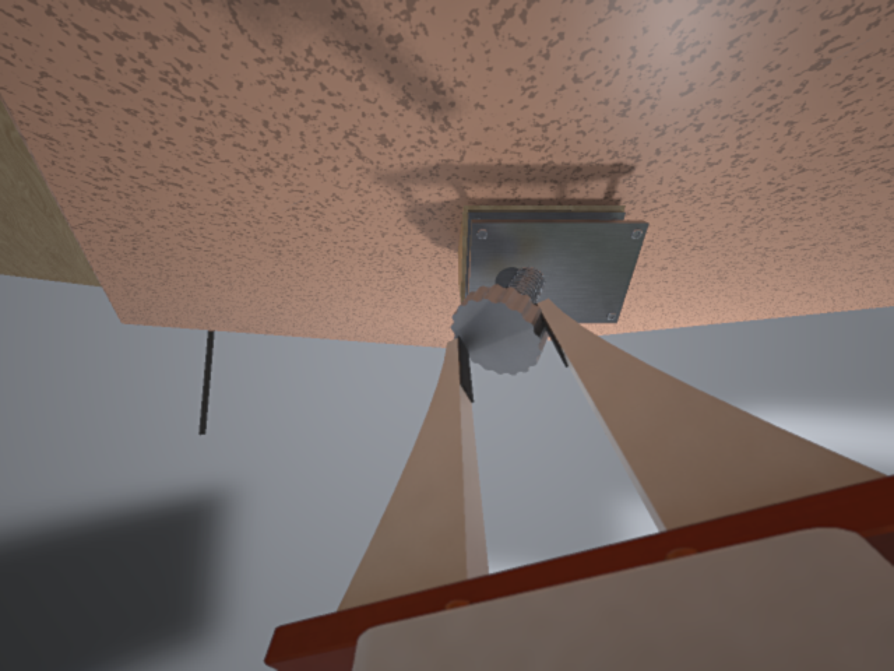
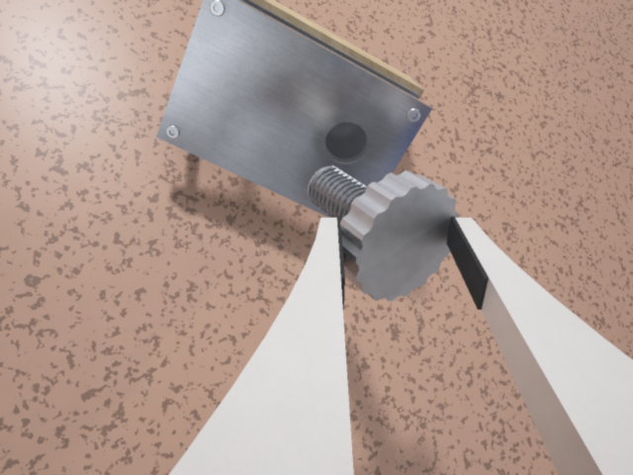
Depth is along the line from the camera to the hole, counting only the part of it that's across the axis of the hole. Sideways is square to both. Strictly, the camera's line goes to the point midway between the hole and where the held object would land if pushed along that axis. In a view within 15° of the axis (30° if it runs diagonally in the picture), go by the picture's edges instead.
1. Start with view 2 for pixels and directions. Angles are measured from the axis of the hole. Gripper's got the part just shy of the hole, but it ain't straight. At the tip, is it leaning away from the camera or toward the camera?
Toward
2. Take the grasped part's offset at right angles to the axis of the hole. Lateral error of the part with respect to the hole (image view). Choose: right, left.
Left
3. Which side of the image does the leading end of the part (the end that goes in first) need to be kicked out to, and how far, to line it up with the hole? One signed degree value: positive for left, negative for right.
-30°
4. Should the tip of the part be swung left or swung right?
It should be swung right.
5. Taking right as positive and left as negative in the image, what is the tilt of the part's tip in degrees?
-30°
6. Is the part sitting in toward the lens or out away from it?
out
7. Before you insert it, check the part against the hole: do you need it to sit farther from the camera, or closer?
Closer
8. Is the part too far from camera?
Yes
